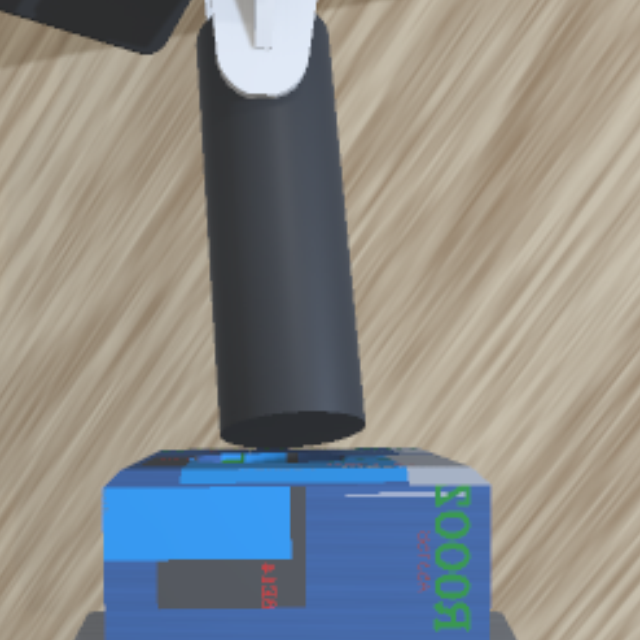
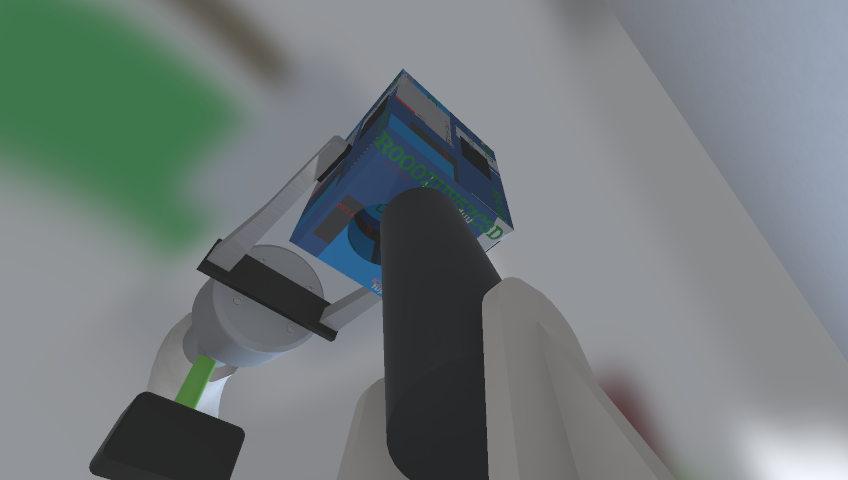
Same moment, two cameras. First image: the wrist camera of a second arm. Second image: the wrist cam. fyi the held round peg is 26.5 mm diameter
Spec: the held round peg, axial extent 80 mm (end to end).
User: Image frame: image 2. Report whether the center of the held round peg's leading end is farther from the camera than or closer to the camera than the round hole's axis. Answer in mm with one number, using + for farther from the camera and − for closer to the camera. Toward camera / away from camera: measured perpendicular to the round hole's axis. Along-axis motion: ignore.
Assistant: -8.7
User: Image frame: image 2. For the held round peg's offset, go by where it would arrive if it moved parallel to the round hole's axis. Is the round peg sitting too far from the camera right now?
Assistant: No
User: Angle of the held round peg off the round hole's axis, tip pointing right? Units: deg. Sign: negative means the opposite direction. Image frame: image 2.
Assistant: -6
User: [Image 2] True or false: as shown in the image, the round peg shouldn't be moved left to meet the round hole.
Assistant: False
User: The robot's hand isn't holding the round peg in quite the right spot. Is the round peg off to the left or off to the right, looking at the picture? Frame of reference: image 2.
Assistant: It's off to the right.
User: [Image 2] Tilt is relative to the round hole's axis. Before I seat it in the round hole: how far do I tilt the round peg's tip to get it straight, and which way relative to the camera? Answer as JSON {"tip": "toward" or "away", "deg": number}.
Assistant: {"tip": "toward", "deg": 16}
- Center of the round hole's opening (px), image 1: (269, 457)
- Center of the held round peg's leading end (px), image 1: (293, 431)
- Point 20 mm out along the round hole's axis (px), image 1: (268, 338)
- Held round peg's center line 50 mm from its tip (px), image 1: (273, 179)
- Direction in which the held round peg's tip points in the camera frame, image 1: [0.08, 0.97, -0.22]
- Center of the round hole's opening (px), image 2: (386, 236)
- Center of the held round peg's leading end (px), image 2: (421, 227)
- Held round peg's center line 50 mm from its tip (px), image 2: (446, 312)
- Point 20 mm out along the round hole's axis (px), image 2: (379, 276)
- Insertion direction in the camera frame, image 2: [0.03, -0.61, 0.79]
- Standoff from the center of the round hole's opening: 4.0 mm
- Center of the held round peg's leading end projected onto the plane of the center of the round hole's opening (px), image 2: (421, 220)
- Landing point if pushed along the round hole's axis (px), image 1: (293, 453)
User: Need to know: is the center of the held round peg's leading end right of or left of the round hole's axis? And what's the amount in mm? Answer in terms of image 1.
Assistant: Right, 4.2 mm
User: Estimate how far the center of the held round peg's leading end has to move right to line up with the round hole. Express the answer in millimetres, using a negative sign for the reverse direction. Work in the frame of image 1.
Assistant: -4.2
